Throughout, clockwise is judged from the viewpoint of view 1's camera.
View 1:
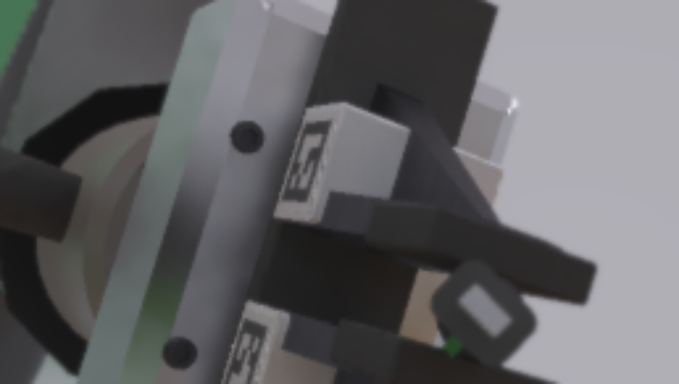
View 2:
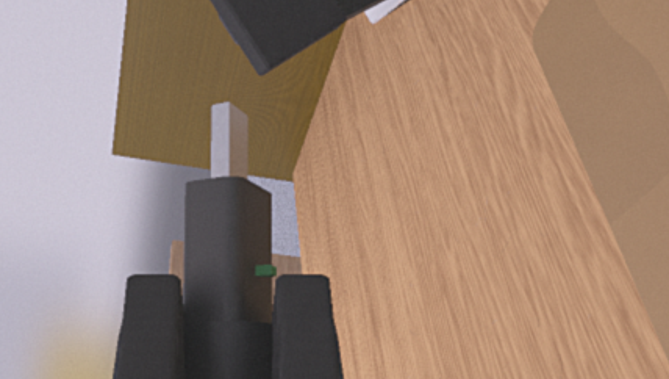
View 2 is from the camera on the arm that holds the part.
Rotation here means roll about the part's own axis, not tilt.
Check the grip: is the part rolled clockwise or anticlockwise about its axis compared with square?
clockwise
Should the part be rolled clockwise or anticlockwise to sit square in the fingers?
anticlockwise
